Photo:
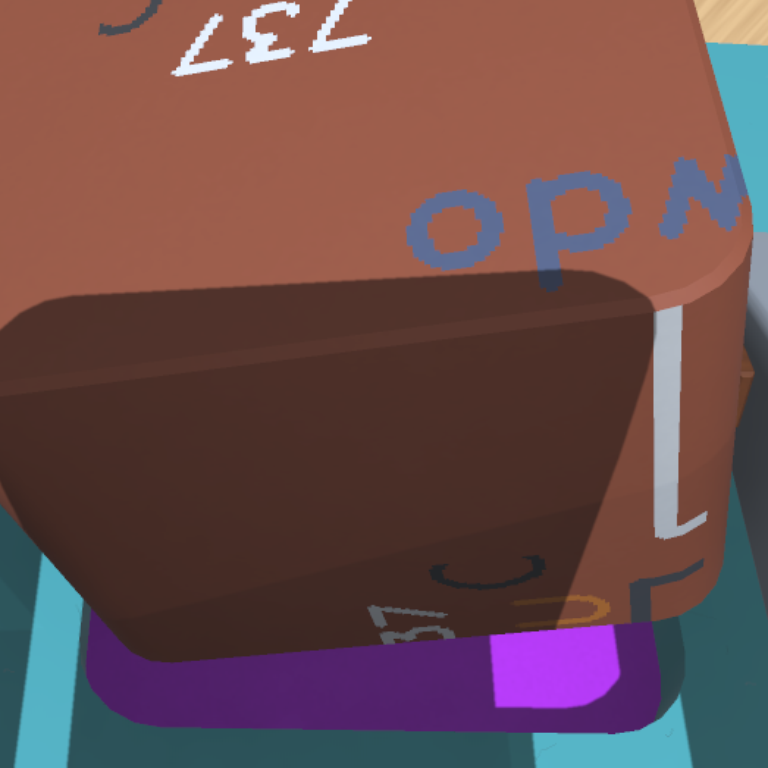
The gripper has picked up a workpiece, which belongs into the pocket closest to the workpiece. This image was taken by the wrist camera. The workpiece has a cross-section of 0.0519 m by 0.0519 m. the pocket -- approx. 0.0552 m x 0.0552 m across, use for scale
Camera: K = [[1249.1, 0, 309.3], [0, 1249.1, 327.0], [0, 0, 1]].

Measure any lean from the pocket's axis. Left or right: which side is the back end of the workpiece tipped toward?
Left
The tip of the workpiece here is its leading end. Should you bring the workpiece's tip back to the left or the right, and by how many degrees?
The left, 17°
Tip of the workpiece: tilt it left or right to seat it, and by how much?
Left by 17°
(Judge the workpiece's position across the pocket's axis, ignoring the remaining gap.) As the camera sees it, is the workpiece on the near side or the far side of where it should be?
the far side
